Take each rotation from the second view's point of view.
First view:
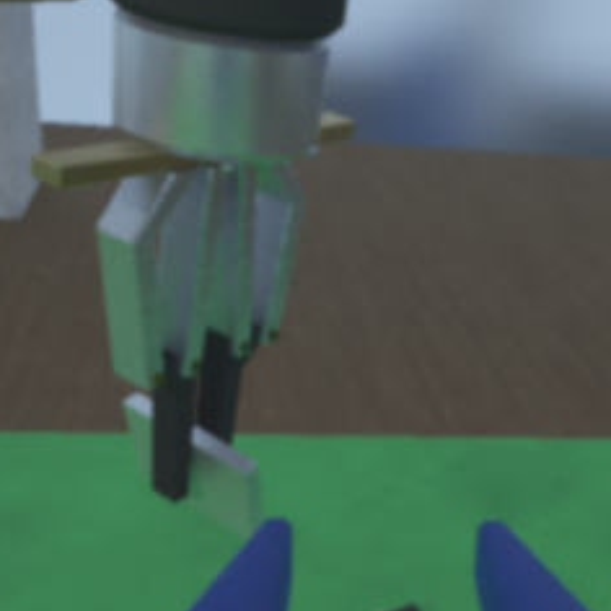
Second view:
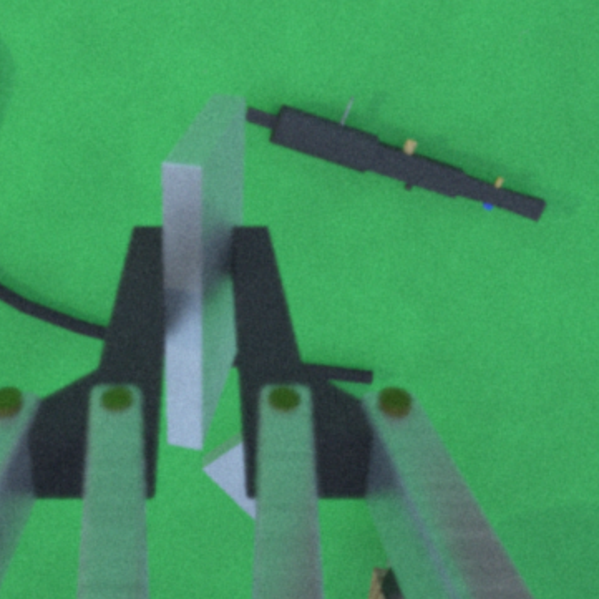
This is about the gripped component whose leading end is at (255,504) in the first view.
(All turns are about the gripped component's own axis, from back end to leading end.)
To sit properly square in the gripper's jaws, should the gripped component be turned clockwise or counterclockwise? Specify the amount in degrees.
Counterclockwise, 15 degrees
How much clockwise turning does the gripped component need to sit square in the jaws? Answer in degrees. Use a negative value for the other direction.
-15
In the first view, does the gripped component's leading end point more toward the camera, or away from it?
Toward
